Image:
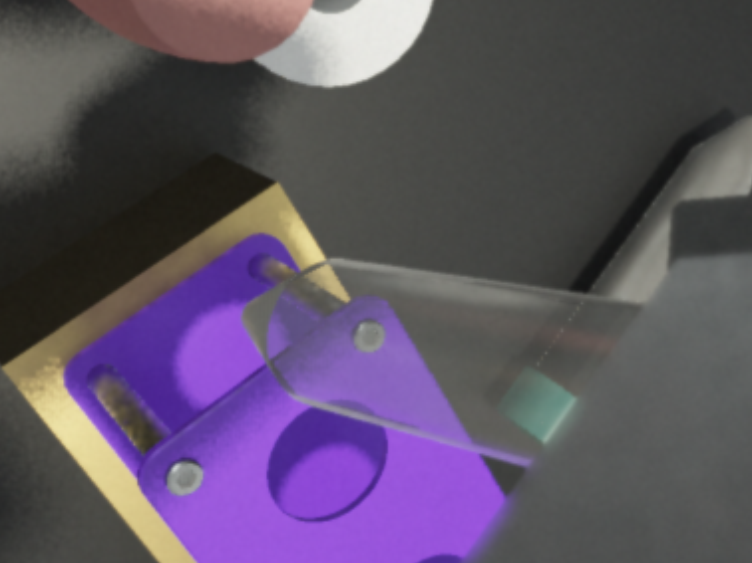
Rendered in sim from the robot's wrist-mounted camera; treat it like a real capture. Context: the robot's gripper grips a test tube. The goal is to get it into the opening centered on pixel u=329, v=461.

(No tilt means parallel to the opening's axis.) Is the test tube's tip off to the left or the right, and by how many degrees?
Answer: The left, 14°
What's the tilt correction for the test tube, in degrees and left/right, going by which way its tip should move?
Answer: 14° right
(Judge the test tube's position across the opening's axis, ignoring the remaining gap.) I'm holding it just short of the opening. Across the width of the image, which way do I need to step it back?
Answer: To the right.
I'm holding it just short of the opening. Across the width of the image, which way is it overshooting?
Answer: To the left.
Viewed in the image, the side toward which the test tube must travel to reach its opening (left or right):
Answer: Right
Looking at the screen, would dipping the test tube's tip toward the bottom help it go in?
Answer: No
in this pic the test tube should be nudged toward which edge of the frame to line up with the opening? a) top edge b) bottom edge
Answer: b
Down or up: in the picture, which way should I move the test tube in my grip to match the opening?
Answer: down
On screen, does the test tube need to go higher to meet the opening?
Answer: No
